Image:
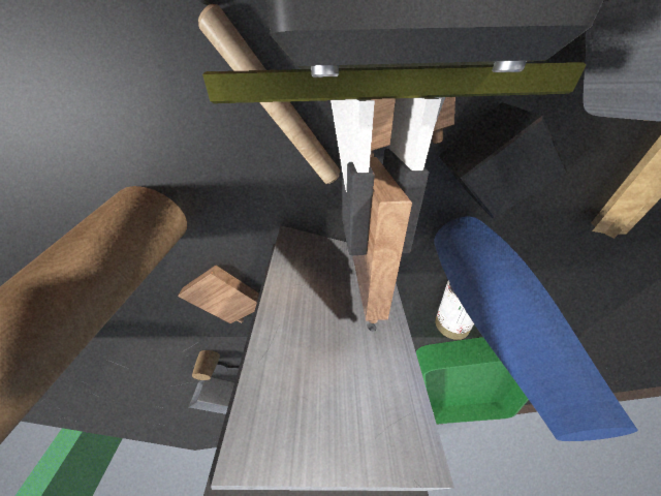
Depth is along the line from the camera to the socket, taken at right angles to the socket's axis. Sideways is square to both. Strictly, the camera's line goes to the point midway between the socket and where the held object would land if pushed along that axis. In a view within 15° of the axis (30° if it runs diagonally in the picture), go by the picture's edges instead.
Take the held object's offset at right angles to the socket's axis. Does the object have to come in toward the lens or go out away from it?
out

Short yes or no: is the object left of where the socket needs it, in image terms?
Yes

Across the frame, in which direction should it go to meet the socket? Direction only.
right

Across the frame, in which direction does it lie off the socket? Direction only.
left

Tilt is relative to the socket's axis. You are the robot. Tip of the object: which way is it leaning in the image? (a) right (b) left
a
